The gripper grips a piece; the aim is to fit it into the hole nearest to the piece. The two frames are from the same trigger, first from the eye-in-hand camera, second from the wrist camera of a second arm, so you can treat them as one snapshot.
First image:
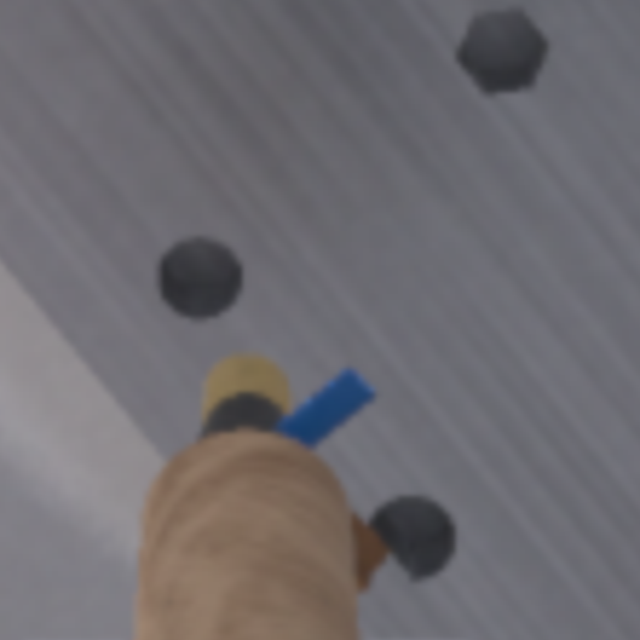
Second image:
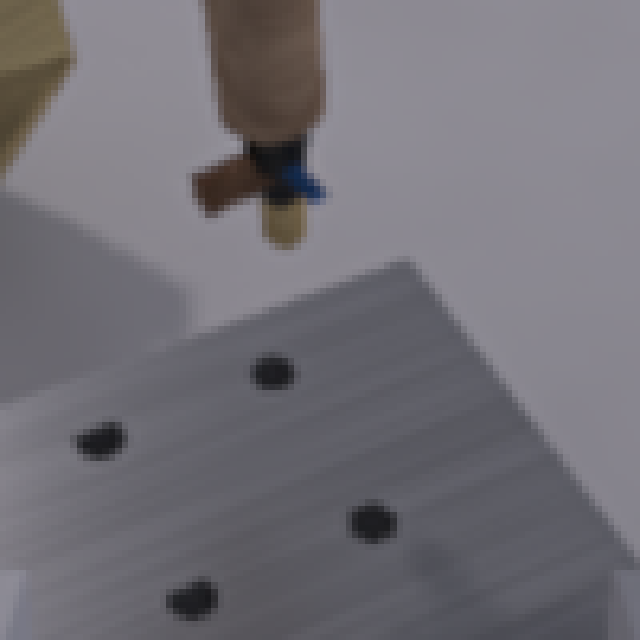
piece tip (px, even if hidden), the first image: (246, 382)
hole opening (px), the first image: (199, 278)
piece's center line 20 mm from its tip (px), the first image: (246, 521)
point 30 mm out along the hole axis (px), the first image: (187, 413)
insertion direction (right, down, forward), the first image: [0.01, -0.25, 0.97]
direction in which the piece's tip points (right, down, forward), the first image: [0.00, -0.34, 0.94]
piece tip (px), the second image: (286, 238)
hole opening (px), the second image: (273, 373)
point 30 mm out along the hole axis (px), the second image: (278, 208)
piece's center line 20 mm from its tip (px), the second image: (272, 110)
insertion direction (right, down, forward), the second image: [-0.04, 0.67, 0.75]
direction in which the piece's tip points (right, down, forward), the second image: [0.06, 0.67, 0.74]
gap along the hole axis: 29.0 mm
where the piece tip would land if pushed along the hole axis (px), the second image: (281, 397)
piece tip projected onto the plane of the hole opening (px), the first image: (252, 255)
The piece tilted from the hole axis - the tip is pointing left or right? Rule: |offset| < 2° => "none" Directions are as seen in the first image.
none
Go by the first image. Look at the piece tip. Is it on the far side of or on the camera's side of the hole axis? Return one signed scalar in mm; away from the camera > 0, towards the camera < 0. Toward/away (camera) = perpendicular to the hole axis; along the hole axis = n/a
-1.9
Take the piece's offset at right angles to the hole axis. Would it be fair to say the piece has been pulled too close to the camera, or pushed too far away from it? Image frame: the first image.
pulled
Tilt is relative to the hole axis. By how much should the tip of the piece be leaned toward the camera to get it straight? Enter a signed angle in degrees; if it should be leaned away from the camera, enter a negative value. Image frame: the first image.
-6°
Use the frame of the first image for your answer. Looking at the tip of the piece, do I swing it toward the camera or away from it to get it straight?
Away
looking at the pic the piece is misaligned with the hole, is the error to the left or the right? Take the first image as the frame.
to the right
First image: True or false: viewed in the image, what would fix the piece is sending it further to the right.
False
